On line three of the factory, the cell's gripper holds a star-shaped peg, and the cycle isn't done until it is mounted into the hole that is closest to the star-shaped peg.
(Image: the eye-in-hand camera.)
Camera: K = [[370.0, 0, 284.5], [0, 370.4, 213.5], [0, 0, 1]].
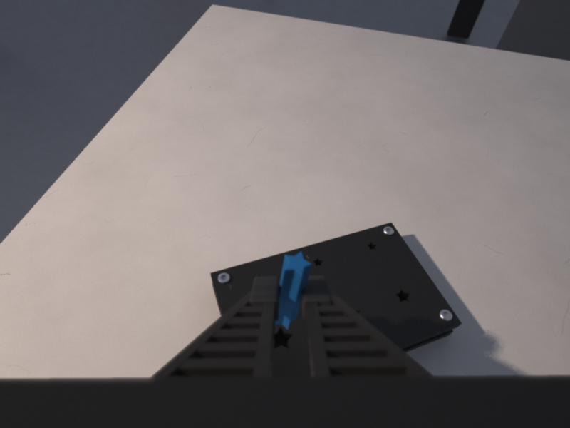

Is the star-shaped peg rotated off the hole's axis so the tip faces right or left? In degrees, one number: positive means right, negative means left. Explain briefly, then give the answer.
Tip at [284, 318]
30 mm back along its center line: [292, 282]
If it were straight, that would be at [289, 280]
The difference has a component of 3.5 px right
At about 3.01 px/mm, that's 3.5 / 3.01 = 1.2 mm
Its top leans asin(1.2 / 30) = 2° that way, so its tip points left
=> -2

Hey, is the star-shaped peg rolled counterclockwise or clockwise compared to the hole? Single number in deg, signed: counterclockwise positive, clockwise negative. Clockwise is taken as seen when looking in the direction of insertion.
-21
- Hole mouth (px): [281, 338]
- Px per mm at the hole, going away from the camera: 2.2
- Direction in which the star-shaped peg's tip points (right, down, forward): [-0.10, 0.62, 0.78]
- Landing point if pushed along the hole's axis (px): [281, 338]
